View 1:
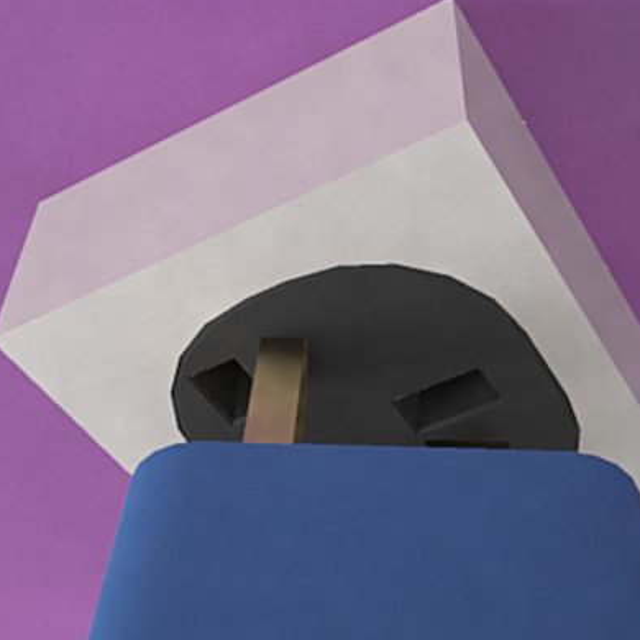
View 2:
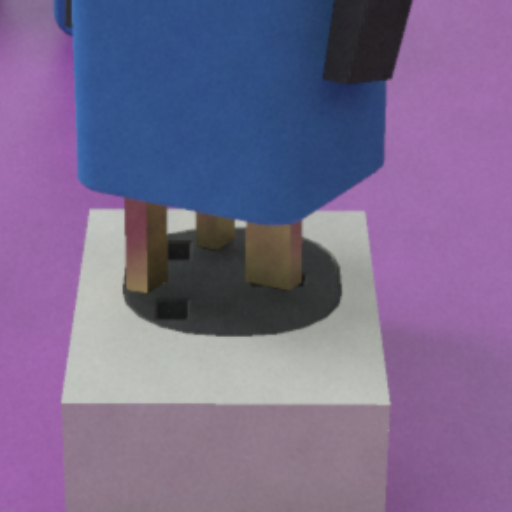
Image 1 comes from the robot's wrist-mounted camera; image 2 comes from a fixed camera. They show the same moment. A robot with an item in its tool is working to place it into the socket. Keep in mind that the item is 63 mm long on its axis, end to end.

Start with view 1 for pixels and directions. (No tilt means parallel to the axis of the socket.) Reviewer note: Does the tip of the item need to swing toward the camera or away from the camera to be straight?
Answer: The tip needs to swing 3° toward the camera.

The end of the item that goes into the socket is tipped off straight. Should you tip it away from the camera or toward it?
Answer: toward

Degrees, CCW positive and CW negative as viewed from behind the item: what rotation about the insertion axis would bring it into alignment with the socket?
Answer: 29°

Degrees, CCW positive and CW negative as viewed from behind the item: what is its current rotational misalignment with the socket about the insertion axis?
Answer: -29°

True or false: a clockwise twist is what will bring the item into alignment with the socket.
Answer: False

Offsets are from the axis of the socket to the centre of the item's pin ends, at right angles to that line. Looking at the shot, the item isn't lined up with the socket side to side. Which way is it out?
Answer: Right

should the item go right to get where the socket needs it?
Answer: no

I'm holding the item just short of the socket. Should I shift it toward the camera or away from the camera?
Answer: I should shift it toward the camera.

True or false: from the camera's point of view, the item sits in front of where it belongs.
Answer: False

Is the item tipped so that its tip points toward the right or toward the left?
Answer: Its tip points toward the right.

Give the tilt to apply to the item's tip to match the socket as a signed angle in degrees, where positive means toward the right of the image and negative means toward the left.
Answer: -2°
